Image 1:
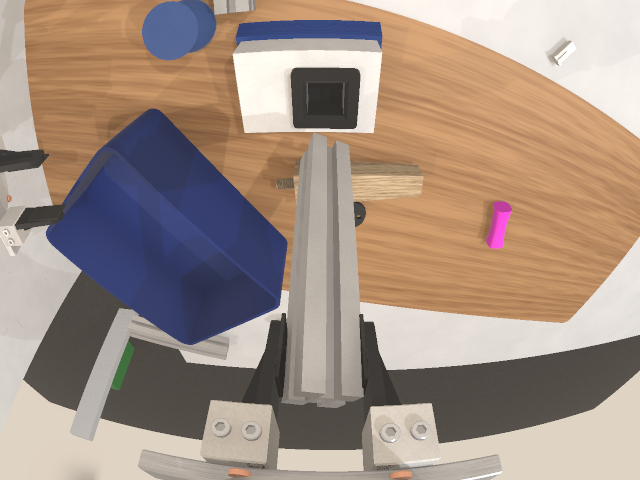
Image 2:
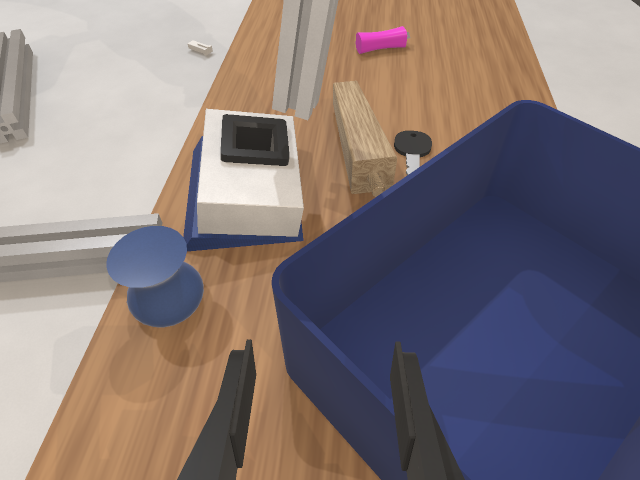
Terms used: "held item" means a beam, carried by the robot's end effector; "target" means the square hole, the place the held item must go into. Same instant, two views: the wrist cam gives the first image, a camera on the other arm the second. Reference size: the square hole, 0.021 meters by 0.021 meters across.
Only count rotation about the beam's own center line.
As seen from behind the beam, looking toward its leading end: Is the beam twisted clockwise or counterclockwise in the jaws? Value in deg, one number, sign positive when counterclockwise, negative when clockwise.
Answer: -22.2
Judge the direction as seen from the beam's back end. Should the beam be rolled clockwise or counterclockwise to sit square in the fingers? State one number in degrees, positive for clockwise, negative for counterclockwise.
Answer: -22.2
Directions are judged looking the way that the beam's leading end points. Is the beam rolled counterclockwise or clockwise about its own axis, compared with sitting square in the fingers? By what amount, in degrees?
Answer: 22.2 degrees clockwise
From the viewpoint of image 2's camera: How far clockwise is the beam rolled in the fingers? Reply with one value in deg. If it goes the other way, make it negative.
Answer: 22.2
